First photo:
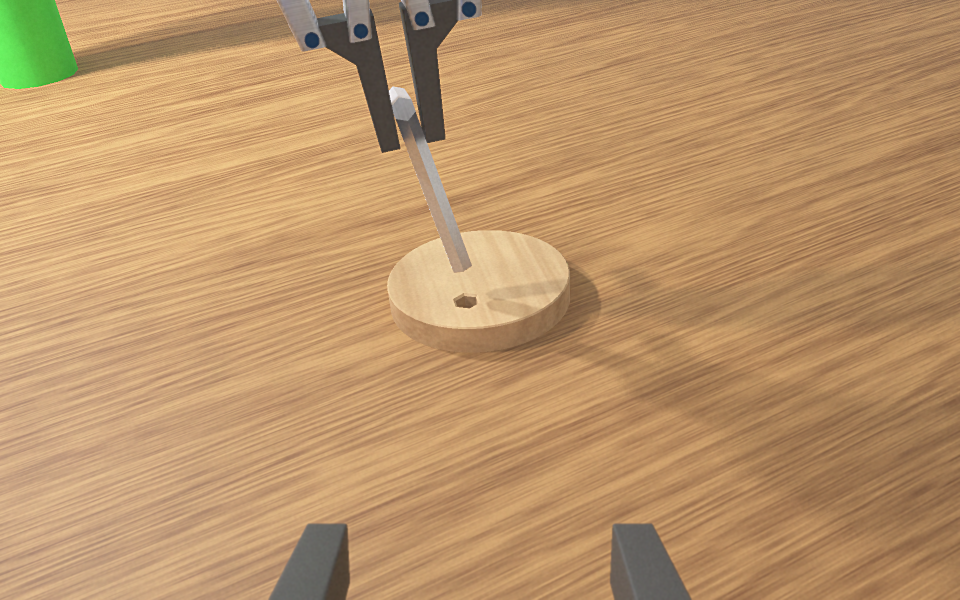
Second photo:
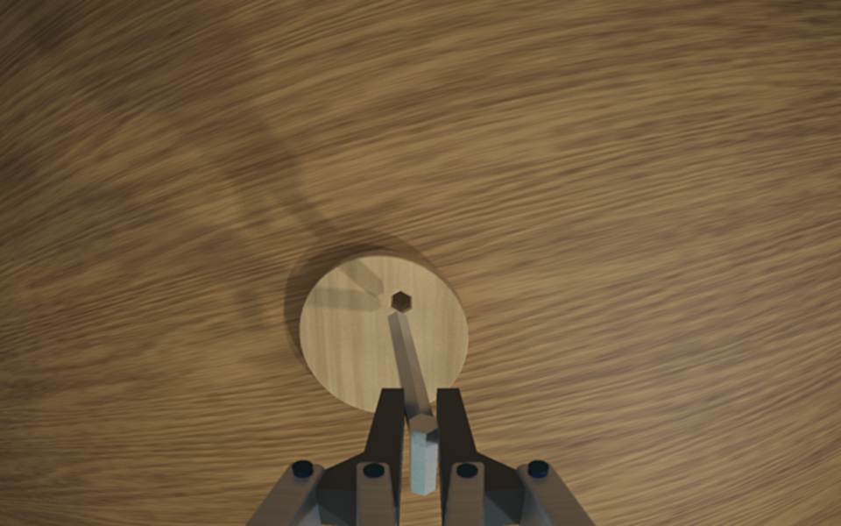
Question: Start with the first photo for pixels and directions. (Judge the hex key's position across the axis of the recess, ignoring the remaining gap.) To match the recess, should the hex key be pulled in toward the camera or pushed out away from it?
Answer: Pulled in
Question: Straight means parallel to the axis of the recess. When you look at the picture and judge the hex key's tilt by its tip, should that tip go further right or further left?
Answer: The tip should go further left.
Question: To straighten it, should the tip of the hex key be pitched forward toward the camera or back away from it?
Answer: The tip should be pitched back away from the camera.
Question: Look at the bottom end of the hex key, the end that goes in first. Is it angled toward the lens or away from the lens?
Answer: toward
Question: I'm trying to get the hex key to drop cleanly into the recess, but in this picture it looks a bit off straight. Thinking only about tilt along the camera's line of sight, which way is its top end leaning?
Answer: Away from the camera
